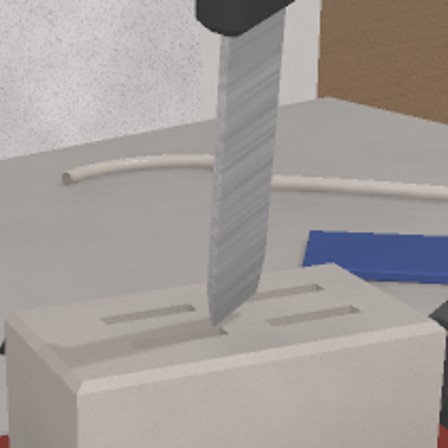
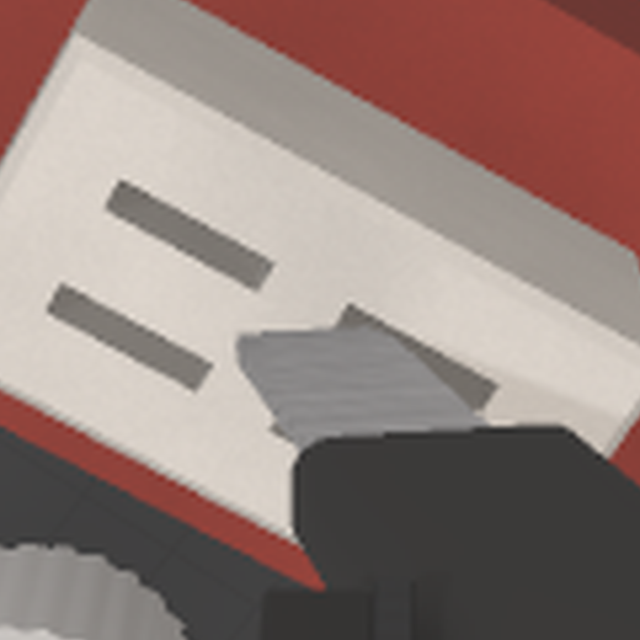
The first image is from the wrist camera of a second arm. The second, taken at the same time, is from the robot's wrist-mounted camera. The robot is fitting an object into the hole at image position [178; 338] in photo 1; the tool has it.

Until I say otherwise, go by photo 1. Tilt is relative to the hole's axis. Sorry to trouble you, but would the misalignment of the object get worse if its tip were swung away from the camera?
Yes

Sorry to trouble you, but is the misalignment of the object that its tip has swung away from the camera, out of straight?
Yes

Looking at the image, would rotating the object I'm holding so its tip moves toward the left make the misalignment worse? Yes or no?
Yes

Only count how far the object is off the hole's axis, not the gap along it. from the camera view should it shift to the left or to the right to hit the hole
to the left

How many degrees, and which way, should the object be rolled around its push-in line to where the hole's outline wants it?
30° clockwise.

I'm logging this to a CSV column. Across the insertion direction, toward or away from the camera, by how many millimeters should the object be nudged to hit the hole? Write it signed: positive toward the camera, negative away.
7.7

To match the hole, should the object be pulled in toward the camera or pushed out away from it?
Pulled in

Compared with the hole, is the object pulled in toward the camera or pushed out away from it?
Pushed out
